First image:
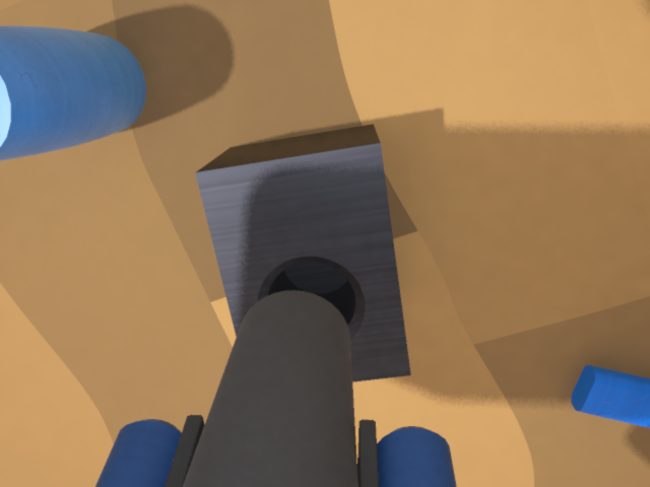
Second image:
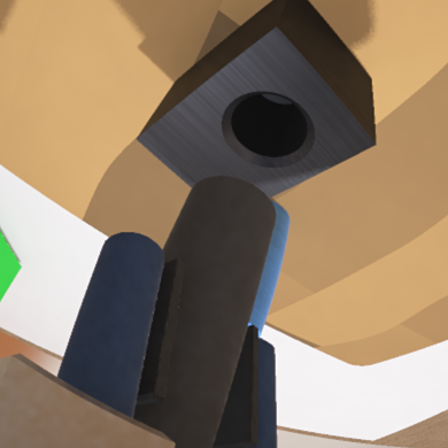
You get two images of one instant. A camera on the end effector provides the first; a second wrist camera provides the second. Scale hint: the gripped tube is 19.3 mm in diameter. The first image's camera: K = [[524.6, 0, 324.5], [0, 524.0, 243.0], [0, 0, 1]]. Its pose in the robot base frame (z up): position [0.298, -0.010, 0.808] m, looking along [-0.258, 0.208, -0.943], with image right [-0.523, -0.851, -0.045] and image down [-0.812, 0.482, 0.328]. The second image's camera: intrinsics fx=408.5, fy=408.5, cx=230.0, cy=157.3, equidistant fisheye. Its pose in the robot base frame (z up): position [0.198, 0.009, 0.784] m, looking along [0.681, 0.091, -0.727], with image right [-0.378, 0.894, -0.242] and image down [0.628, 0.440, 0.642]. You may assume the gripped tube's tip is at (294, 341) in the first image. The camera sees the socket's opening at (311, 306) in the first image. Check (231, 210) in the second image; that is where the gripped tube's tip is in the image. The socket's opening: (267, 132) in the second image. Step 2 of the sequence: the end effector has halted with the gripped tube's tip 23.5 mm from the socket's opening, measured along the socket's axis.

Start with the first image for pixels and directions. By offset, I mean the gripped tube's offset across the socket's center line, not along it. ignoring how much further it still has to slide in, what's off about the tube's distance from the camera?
it's too close
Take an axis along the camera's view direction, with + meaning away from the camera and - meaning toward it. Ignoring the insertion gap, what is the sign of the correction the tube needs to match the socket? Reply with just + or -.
+
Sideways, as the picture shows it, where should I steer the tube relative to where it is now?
Further right
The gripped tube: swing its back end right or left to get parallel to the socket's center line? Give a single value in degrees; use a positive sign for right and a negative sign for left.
-1
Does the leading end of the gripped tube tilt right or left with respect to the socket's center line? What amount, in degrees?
left, 1°
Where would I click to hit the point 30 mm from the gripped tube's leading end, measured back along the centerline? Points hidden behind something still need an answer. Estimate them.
(275, 470)
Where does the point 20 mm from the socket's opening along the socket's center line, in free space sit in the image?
(303, 355)
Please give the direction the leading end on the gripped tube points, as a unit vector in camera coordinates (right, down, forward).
[0.02, -0.33, 0.94]
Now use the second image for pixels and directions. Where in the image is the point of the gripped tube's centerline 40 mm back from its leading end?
(165, 388)
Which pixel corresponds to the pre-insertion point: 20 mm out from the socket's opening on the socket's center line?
(250, 189)
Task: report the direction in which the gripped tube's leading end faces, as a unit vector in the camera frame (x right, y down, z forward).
[0.26, -0.62, 0.74]
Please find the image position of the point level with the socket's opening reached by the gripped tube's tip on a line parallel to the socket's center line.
(253, 141)
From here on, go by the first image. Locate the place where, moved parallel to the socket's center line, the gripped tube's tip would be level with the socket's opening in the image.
(305, 286)
